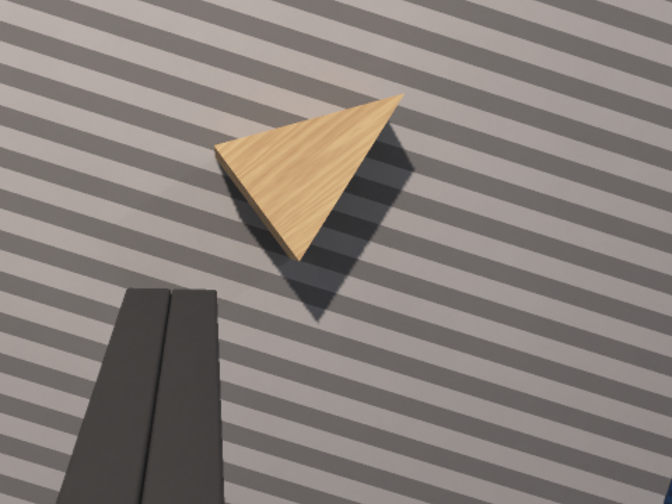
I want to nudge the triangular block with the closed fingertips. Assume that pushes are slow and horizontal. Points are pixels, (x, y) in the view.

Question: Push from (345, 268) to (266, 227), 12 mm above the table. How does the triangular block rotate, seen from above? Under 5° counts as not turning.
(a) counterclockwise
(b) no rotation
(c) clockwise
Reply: c
